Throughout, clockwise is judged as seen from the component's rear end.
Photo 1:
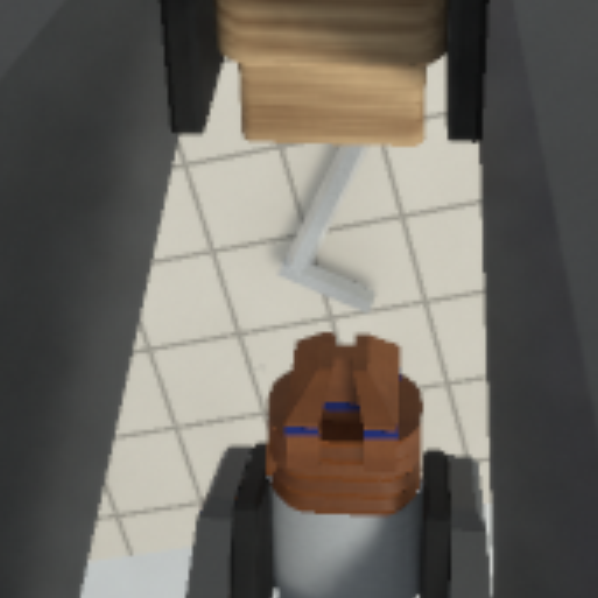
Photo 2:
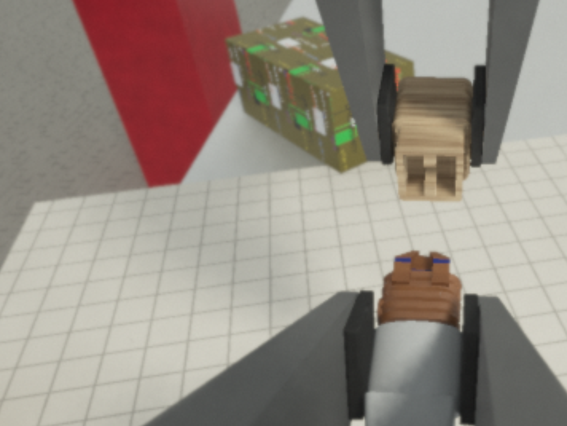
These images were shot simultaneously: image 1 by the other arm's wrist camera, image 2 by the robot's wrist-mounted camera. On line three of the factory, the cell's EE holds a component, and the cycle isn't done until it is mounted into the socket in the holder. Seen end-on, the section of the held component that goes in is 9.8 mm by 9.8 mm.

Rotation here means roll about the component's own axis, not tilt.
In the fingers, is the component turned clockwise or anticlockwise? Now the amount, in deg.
0°
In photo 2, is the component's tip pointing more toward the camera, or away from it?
away
